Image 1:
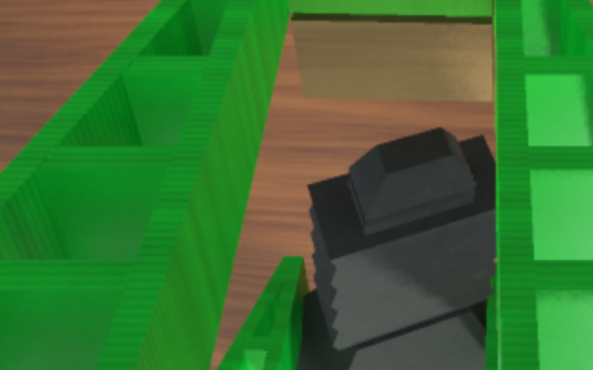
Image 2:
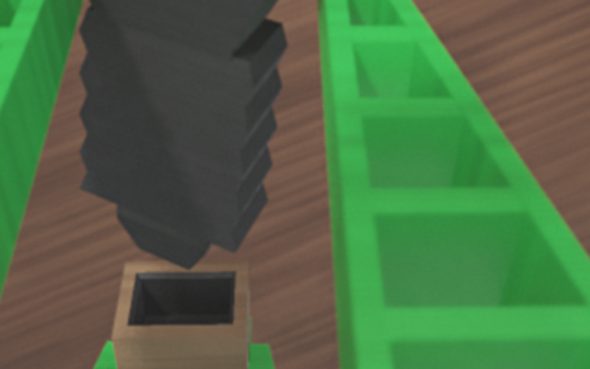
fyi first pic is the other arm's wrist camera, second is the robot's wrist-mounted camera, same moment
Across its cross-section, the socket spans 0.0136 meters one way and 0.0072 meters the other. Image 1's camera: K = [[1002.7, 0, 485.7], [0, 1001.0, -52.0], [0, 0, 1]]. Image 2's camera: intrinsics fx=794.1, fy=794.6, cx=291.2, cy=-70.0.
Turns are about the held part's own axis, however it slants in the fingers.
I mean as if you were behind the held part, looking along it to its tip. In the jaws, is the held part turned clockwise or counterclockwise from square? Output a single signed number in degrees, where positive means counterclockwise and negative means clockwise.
-23
